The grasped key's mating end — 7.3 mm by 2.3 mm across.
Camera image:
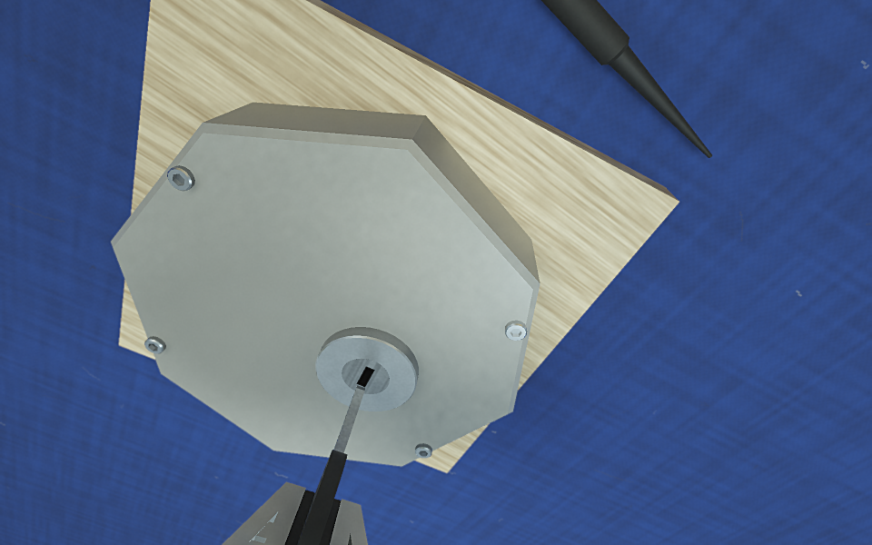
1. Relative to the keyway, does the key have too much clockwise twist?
No.

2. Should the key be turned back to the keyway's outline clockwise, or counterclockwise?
clockwise

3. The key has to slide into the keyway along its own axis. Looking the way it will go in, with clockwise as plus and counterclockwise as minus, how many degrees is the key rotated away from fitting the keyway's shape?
-5.0°

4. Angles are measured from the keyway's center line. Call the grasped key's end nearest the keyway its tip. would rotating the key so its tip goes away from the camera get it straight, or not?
yes

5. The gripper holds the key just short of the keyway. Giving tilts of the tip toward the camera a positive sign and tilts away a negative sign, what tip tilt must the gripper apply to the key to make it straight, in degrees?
-2.0°

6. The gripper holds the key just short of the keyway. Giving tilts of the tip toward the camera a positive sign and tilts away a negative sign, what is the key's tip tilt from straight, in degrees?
+2.0°
